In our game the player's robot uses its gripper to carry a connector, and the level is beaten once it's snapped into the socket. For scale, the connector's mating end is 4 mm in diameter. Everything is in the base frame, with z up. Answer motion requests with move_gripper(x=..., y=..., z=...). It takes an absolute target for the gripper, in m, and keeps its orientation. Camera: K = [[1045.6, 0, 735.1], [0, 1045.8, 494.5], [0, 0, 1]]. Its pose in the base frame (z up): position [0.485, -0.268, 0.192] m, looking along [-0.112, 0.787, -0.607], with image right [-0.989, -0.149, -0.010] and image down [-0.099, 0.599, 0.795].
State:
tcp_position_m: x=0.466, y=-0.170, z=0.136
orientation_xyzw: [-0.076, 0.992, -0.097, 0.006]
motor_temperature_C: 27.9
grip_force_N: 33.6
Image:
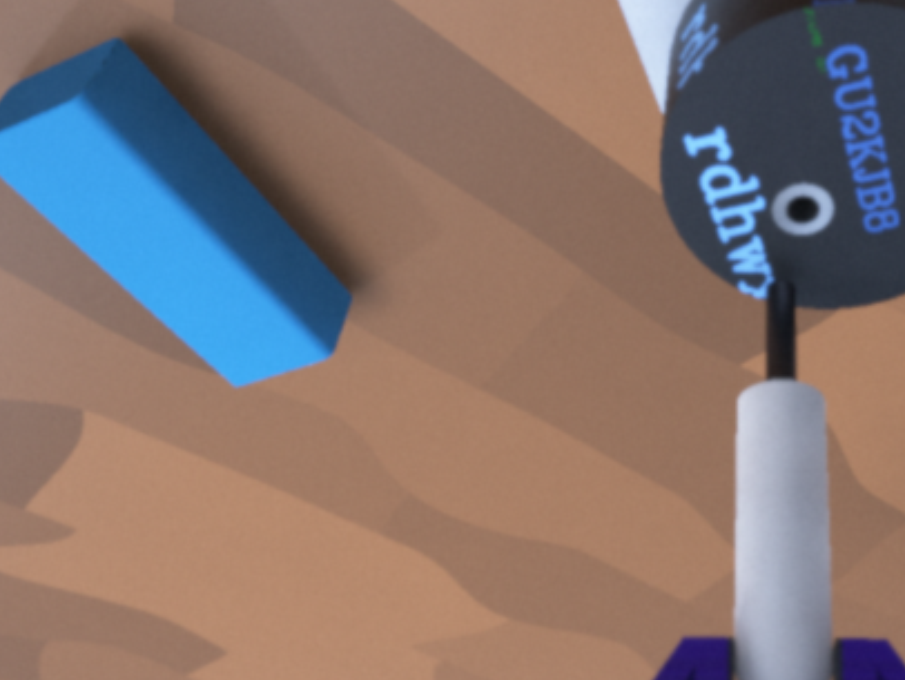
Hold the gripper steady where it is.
move_gripper(x=0.466, y=-0.170, z=0.136)
